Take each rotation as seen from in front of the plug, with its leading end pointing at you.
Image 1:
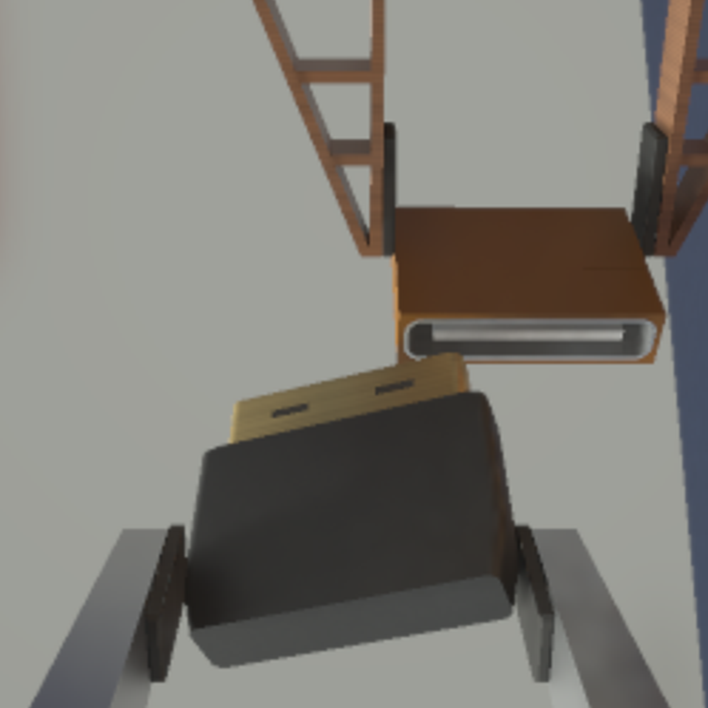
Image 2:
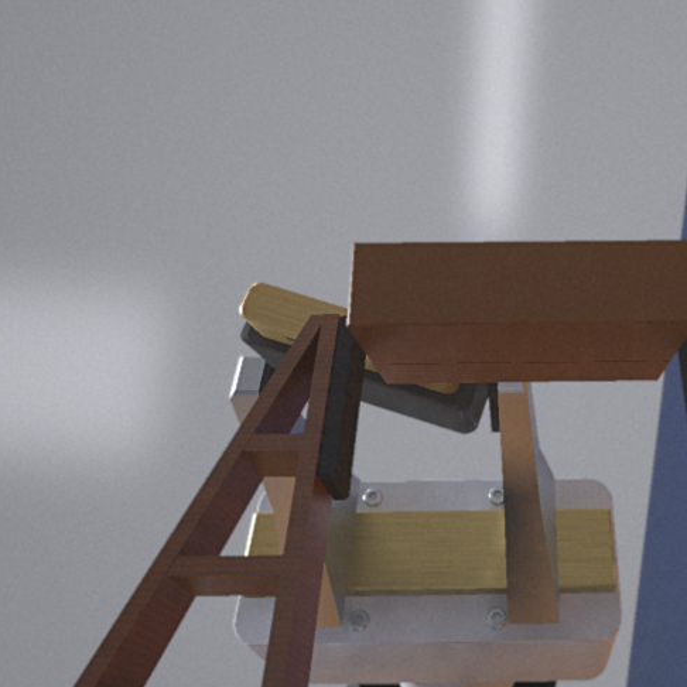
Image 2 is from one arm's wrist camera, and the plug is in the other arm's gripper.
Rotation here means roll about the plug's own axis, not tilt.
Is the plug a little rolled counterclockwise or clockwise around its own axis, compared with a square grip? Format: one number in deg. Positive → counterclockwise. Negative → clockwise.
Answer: -18

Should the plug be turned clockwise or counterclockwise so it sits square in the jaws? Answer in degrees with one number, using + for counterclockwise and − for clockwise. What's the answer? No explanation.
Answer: 18
